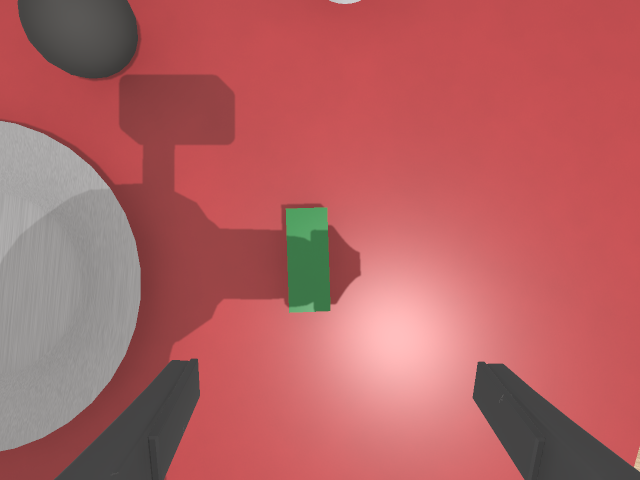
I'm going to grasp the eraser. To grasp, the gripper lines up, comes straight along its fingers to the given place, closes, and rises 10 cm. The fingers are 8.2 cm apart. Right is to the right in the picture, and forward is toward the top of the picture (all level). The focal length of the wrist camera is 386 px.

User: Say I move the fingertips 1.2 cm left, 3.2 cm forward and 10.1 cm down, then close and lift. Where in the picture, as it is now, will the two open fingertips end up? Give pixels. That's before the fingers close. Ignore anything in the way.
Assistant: (228, 258) and (375, 260)

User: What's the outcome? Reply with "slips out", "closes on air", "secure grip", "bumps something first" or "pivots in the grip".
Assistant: secure grip
